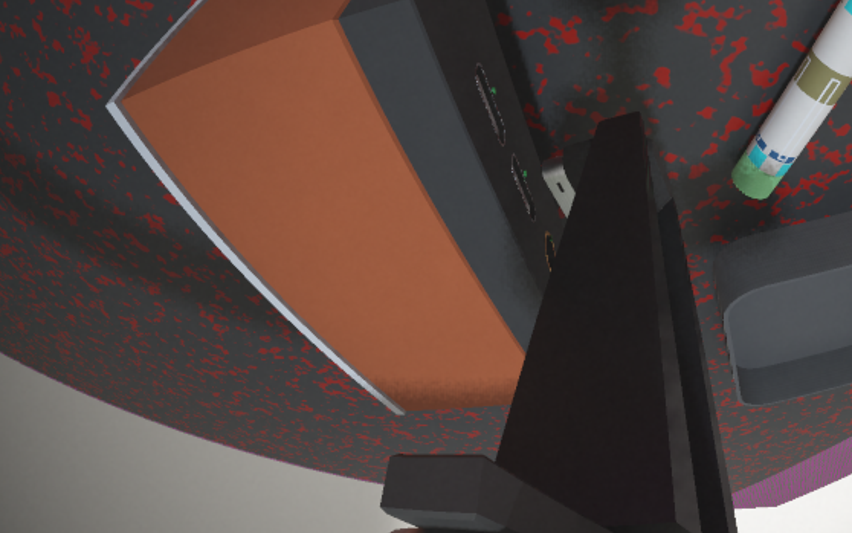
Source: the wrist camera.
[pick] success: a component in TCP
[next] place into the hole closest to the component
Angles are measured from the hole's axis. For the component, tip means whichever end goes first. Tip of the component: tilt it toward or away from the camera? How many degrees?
Toward, 10°
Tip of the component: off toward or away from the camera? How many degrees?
Away, 10°
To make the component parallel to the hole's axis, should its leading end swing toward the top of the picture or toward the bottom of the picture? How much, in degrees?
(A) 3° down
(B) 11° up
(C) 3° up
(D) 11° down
C
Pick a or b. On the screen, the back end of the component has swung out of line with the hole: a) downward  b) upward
b
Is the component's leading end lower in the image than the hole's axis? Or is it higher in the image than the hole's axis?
lower
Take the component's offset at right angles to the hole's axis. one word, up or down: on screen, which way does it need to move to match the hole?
up
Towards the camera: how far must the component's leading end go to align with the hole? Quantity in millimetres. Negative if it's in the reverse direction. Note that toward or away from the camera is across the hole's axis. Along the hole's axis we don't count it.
-3.0
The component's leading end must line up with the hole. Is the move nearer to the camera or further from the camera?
further
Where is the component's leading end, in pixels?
[558, 193]
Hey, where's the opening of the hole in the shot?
[523, 189]
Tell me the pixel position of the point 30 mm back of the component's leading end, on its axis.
[660, 169]
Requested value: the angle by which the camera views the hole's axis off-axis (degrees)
77°
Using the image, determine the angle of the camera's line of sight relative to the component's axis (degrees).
70°
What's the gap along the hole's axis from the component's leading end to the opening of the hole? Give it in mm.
10.3 mm
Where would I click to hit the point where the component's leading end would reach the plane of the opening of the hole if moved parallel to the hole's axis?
[523, 199]
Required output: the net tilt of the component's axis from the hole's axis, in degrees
11°
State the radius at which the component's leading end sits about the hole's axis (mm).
4.1 mm
